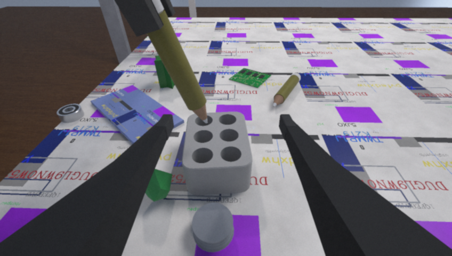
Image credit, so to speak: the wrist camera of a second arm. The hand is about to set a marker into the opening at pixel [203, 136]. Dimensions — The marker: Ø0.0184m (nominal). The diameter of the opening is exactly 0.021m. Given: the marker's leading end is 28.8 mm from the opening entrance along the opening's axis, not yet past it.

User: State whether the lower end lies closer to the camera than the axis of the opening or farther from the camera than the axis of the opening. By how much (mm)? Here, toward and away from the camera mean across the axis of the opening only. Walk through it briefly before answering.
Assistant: Lower end at (206, 122), opening at (203, 136)
Gap along the axis ≈ 28.8 mm
Pushed straight in, it lands at (208, 144)
Its miss has a component of 8.6 px closer to the camera
Scale that way ≈ 0.64 px/mm
Offset = 8.6 / 0.64 = 13.4 mm
Final answer: 13.4 mm closer
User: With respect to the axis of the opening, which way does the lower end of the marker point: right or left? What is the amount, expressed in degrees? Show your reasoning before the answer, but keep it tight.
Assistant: Lower end at (206, 122)
50 mm back along its center line: (184, 78)
If it were straight, that would be at (202, 75)
The difference has a component of 18.5 px left
At about 1.23 px/mm, that's 18.5 / 1.23 = 15.0 mm
Its tail end leans asin(15.0 / 50) = 17° that way, so its lower end points right
Final answer: 17° right
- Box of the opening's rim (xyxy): [193, 130, 212, 142]
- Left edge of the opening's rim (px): (193, 137)
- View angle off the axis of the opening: 49°
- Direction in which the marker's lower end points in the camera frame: [0.31, 0.72, 0.62]
